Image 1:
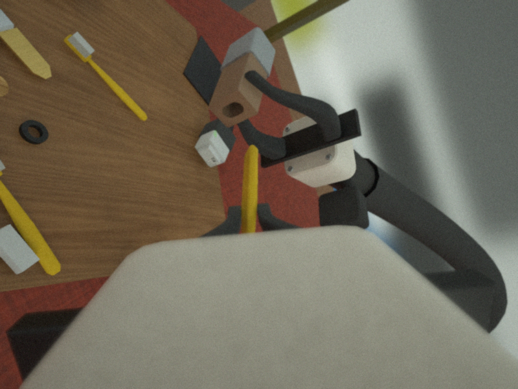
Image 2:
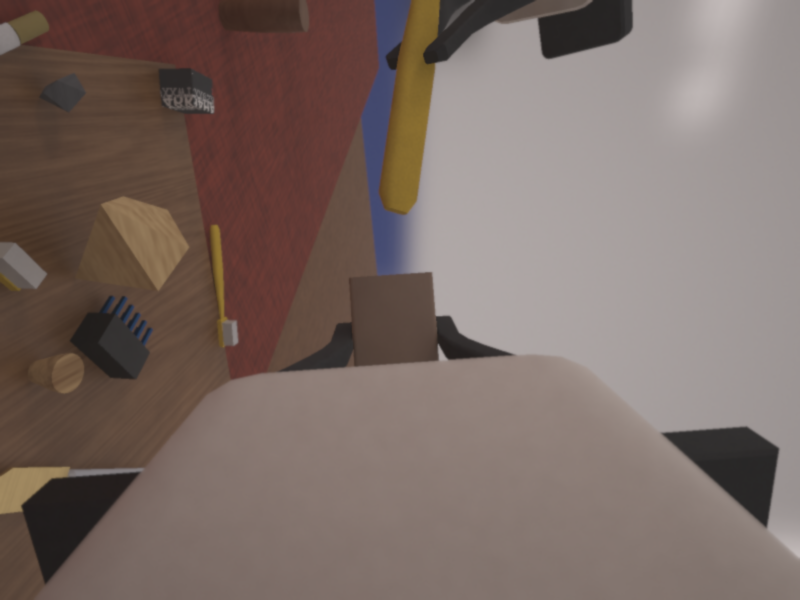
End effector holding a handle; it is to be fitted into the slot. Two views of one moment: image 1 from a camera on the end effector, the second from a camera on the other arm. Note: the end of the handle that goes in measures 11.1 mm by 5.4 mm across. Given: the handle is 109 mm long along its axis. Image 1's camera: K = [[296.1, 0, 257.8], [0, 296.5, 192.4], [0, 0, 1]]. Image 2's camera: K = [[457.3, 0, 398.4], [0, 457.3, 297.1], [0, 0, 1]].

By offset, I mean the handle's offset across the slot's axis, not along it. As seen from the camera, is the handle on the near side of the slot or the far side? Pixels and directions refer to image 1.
far

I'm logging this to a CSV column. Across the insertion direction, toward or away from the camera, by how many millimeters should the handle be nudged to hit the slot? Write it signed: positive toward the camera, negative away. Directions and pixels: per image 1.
10.0

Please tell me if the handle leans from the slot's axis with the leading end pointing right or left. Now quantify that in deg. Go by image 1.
7° left

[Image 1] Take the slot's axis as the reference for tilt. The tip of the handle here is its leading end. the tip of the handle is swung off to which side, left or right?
left

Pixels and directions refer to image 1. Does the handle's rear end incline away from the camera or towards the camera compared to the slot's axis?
Towards

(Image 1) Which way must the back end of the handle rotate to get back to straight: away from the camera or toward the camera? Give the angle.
Away from the camera, 10°

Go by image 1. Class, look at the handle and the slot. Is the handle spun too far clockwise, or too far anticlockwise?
anticlockwise

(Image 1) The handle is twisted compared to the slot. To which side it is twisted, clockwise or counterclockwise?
Counterclockwise

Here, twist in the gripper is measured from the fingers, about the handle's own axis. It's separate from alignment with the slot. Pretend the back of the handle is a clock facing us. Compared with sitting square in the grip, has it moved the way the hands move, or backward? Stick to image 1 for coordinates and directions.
It has moved the way the hands move, 27°.

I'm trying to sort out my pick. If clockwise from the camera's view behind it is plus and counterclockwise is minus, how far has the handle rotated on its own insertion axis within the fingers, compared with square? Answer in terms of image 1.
27°

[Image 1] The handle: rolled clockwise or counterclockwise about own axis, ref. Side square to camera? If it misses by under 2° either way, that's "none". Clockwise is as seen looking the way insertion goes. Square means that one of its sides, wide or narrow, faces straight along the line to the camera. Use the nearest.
Clockwise

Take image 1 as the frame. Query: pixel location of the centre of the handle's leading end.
[251, 149]

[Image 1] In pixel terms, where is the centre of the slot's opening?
[232, 110]

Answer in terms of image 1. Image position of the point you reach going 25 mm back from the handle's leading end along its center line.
[250, 180]

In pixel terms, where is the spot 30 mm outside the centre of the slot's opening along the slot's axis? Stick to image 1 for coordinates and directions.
[220, 149]

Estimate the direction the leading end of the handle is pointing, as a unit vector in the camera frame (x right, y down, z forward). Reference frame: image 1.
[0.01, -0.75, 0.66]

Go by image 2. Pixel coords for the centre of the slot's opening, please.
[390, 278]

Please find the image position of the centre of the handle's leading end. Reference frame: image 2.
[395, 211]

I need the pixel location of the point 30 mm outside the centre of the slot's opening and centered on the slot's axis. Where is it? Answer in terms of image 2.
[384, 182]

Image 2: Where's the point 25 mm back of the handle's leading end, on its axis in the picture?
[408, 121]

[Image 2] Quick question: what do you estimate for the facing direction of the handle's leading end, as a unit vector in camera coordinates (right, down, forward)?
[-0.14, 0.99, -0.10]

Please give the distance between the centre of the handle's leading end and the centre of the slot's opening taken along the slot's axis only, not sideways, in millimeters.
15.4

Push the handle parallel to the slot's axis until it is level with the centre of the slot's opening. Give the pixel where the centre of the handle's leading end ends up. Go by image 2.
[399, 268]

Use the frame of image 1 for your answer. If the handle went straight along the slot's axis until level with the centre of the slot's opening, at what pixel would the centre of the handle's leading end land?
[255, 130]

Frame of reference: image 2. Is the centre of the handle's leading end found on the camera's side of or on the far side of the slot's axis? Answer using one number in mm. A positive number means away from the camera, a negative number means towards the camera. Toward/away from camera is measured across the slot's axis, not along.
-18.8

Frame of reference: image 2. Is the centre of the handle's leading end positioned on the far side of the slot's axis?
No
